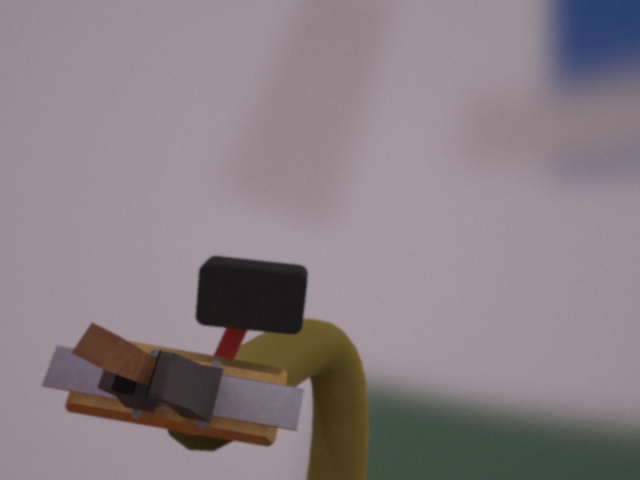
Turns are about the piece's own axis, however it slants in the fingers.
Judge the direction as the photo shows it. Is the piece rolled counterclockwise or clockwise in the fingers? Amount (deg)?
15.8° clockwise
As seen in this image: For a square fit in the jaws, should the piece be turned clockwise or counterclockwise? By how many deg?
15.8° counterclockwise
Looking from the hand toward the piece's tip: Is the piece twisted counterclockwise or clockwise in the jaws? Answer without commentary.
Counterclockwise
